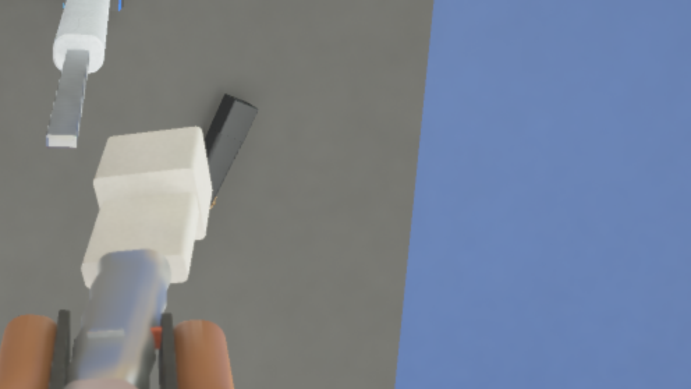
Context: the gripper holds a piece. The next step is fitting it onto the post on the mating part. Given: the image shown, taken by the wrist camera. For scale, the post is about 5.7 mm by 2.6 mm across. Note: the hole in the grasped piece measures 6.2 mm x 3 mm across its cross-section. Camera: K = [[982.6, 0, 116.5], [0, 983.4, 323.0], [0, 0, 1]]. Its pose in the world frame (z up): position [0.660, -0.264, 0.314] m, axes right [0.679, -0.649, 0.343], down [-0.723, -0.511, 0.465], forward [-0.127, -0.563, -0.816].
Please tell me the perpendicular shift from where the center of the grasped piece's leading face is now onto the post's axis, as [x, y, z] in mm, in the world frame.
[-11.0, 13.1, -6.5]
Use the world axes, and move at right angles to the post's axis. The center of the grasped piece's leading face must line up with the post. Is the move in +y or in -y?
+y
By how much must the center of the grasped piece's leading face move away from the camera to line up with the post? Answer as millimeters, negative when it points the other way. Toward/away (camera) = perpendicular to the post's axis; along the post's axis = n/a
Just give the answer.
-0.8
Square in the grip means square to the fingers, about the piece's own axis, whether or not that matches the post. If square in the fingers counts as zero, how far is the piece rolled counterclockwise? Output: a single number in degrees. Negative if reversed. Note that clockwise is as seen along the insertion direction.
14
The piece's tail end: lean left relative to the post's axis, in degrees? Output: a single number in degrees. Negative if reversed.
8
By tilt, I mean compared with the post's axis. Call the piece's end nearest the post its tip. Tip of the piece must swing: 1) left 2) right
1
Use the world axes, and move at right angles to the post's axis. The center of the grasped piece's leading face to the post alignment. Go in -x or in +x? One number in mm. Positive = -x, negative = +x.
11.0
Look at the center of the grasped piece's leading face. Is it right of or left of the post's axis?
right
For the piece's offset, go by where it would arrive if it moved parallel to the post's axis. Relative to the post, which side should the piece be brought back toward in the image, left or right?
Left
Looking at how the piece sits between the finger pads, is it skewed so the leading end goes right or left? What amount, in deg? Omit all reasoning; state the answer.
right, 8°
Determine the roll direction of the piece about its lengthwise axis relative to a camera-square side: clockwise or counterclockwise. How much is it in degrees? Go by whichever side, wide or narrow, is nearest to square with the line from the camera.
counterclockwise, 23°
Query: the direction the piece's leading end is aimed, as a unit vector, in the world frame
[0.46, -0.22, -0.86]
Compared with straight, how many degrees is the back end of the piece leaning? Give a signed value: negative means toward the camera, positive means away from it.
+10°
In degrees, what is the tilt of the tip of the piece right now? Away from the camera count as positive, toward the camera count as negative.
-10°
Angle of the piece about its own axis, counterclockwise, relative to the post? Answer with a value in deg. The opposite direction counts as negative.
13
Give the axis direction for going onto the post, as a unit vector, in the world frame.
[0.25, -0.25, -0.93]
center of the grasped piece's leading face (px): [160, 165]
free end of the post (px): [61, 143]
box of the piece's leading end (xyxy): [106, 124, 213, 202]
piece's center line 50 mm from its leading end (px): [116, 342]
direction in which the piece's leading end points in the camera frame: [0.16, -0.62, 0.77]
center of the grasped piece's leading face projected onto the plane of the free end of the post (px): [159, 153]
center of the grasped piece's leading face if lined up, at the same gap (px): [58, 154]
